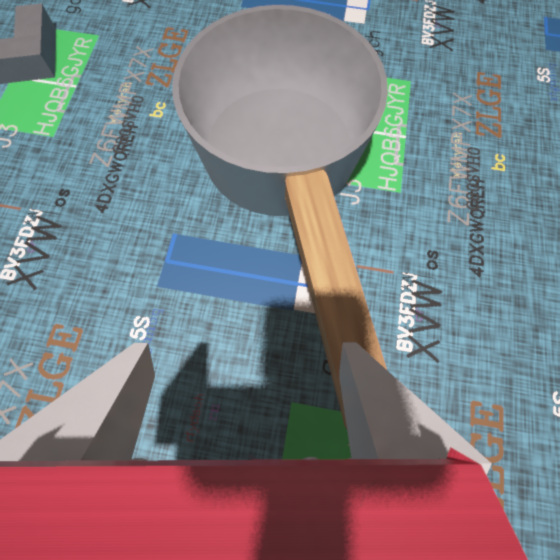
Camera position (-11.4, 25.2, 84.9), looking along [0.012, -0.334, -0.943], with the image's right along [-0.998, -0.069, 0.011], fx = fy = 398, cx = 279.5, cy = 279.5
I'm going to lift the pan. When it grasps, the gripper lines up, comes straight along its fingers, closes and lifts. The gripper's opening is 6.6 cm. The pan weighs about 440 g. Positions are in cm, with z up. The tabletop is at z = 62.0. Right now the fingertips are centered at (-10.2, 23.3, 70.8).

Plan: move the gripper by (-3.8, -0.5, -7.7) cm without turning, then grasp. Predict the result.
It swings in the fingers, since they grip too far from its center of mass.

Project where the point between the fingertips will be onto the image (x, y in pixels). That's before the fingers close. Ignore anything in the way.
(328, 375)

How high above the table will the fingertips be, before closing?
1.2 cm

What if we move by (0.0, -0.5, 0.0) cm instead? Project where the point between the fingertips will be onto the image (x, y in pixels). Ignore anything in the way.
(248, 344)

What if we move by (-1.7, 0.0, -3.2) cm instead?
(292, 372)

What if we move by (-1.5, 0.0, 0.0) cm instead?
(290, 362)

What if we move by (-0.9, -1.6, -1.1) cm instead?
(274, 322)
